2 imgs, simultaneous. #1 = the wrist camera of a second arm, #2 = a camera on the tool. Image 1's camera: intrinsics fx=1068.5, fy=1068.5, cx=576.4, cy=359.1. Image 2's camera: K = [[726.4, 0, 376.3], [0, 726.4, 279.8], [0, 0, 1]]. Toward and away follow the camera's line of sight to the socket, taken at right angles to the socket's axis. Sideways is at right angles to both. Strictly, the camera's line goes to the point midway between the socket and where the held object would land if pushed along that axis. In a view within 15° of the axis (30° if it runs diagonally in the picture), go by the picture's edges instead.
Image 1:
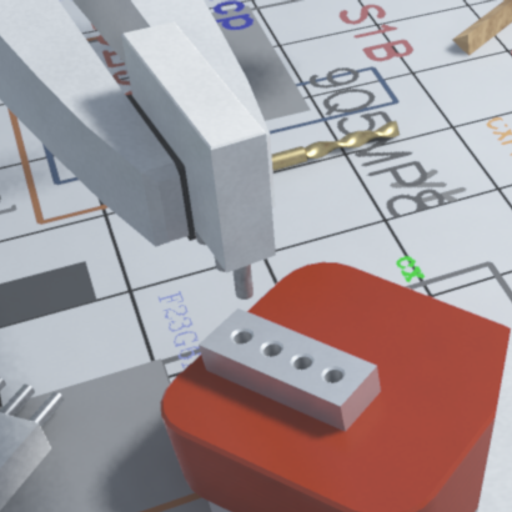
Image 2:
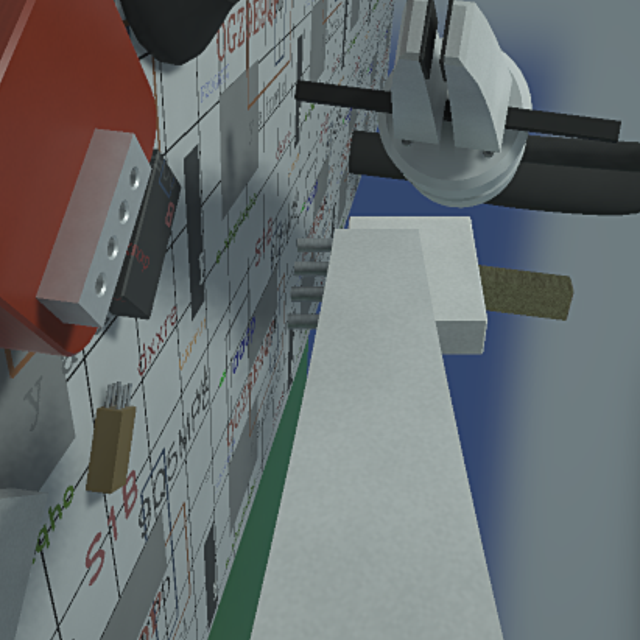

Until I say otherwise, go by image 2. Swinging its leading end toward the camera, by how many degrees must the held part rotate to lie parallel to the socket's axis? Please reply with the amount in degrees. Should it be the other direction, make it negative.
-3
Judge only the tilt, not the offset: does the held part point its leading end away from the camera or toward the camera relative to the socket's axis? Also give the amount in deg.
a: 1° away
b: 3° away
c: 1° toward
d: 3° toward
d
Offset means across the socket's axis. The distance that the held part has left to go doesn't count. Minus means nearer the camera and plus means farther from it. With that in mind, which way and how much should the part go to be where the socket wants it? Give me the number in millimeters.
-8 mm
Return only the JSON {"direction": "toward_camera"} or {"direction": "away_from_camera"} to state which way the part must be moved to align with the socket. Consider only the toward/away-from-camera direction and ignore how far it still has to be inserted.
{"direction": "toward_camera"}
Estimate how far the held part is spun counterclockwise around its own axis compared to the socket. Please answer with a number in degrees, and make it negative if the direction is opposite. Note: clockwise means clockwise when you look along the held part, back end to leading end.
-25
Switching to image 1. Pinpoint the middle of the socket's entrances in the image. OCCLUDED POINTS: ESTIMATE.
(287, 355)
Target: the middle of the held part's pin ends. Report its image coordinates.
(214, 252)
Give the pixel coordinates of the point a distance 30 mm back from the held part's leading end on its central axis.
(196, 120)
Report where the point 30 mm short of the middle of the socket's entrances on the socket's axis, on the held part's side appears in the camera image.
(261, 246)
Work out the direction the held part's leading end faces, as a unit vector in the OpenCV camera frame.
[-0.15, 0.65, 0.75]
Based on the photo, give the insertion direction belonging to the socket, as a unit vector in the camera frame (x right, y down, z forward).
[-0.03, 0.69, 0.72]
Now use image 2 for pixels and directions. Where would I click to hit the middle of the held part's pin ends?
(293, 281)
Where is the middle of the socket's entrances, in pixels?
(118, 229)
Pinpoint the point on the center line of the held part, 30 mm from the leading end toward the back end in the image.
(438, 281)
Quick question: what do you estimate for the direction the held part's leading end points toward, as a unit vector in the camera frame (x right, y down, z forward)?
[-1.00, 0.00, 0.00]
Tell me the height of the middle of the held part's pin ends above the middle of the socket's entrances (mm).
35 mm
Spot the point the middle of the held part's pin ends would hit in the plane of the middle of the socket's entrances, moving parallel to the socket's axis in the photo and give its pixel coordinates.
(129, 260)
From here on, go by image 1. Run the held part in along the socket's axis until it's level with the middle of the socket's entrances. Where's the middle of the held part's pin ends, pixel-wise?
(250, 379)
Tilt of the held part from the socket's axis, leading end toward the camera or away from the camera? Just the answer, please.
away
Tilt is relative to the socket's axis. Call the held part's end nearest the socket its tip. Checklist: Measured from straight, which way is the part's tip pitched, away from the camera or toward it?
The tip is pitched 6° away from the camera.
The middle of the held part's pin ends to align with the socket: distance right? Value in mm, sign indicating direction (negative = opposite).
+9
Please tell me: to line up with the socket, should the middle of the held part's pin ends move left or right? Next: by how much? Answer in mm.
right, 9 mm
